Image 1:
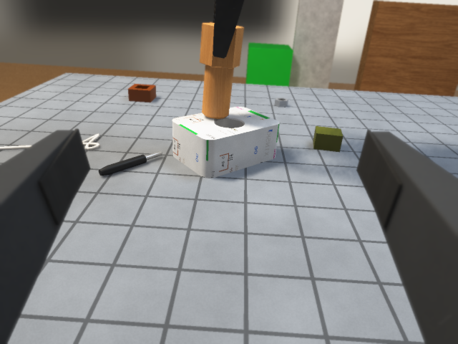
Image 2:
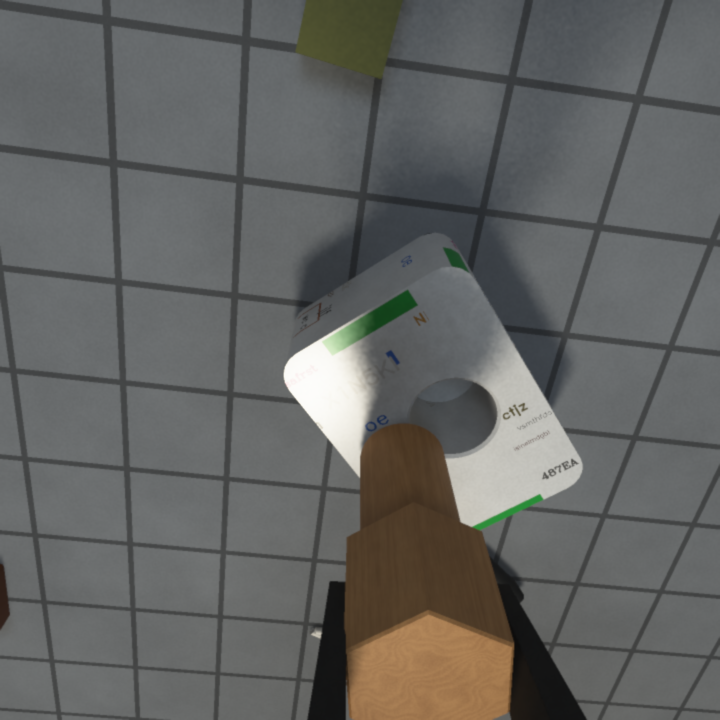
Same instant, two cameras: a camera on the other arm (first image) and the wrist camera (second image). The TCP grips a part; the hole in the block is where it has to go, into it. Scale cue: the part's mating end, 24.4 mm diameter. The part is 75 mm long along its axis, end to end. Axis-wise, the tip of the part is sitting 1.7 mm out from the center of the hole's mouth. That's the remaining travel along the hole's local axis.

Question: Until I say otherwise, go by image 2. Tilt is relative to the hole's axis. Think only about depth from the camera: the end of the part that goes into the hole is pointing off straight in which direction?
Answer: Away from the camera
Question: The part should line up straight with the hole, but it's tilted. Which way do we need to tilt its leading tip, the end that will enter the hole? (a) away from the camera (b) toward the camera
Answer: b
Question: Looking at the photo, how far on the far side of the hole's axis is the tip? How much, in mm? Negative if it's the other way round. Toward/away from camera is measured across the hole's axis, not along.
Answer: 8.1
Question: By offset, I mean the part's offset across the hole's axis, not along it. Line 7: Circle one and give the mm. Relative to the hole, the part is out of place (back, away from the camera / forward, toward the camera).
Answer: Back, away from the camera, 8.1 mm
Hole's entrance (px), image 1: (229, 122)
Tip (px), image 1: (215, 115)
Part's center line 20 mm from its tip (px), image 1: (217, 93)
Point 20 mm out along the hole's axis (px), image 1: (230, 100)
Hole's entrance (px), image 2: (453, 419)
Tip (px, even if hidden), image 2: (401, 456)
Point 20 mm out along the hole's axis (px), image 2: (465, 460)
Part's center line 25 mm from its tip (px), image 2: (408, 509)
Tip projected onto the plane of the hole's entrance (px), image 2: (401, 453)
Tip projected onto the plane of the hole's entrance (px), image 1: (215, 116)
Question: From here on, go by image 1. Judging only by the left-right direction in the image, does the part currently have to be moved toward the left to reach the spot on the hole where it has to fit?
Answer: No
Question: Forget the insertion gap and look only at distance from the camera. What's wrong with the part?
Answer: Too far from the camera.
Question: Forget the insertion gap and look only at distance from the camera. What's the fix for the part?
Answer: Move it toward the camera.
